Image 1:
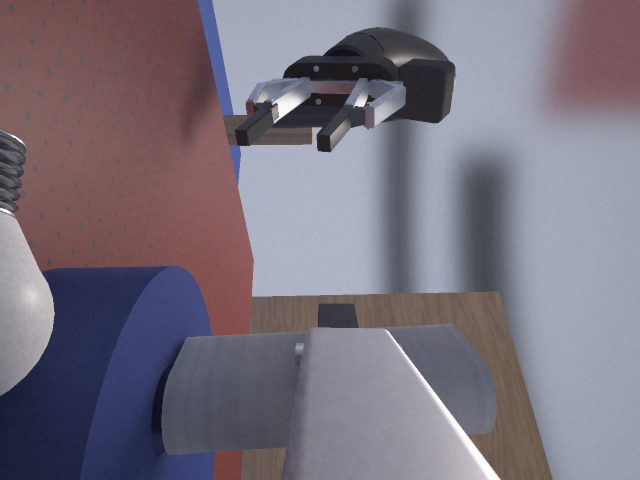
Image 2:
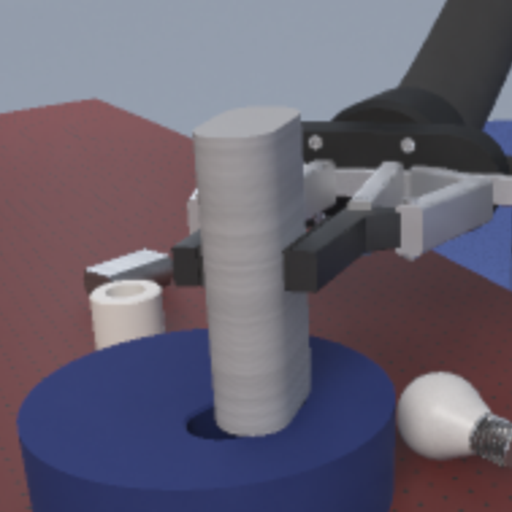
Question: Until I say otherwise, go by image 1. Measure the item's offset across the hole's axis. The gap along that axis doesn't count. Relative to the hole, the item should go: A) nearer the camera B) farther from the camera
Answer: B
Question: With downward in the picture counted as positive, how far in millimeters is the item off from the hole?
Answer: -4 mm
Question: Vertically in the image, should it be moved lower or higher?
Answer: Lower
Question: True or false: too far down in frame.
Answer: False
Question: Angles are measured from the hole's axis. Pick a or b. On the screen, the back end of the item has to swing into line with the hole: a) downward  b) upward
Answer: a
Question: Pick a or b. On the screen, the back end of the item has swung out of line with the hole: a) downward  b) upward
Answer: b
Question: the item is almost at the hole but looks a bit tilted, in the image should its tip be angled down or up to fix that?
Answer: its tip should be angled up.
